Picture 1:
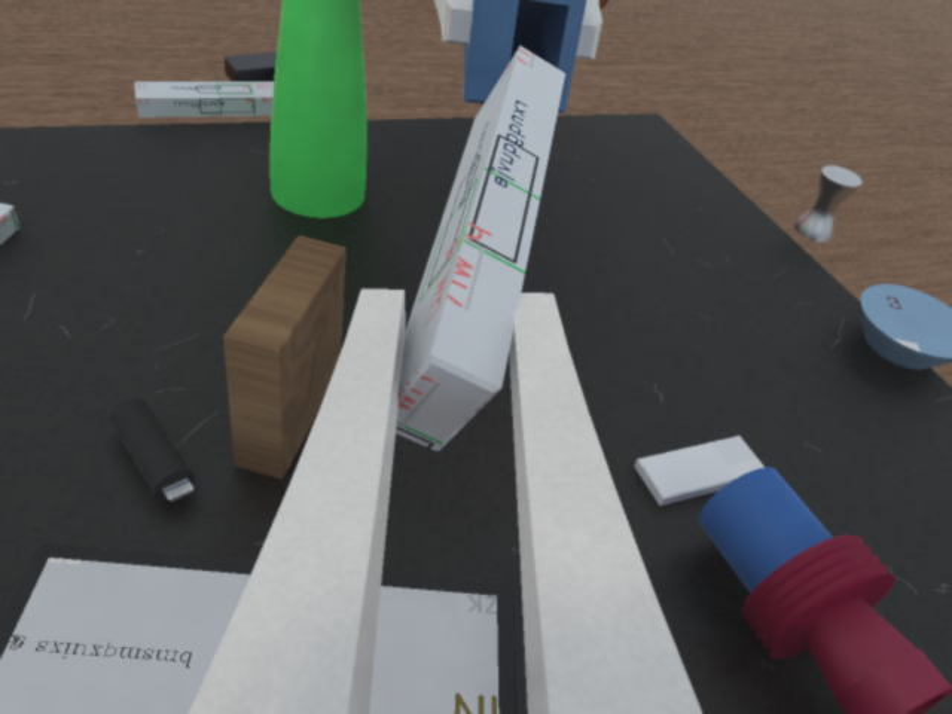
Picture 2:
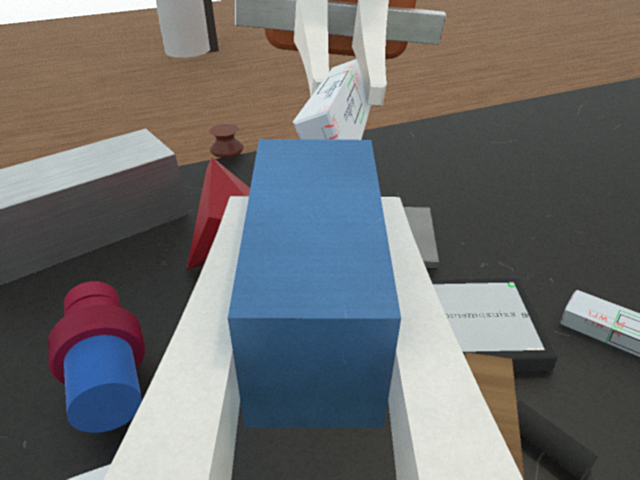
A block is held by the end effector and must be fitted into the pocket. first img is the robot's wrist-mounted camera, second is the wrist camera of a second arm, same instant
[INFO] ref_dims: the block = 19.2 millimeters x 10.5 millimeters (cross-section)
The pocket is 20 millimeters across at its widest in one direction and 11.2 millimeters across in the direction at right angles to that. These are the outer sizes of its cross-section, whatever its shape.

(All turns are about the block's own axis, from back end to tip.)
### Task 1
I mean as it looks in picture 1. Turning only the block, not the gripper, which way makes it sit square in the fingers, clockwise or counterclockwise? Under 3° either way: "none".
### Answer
Counterclockwise
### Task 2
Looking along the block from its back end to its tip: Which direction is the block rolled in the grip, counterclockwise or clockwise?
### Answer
Clockwise
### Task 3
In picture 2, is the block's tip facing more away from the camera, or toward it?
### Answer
Toward
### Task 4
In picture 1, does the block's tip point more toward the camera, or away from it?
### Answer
Away
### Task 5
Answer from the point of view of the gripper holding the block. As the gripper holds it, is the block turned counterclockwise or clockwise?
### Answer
Clockwise
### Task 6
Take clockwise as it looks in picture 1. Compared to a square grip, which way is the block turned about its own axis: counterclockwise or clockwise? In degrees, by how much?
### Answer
26° clockwise
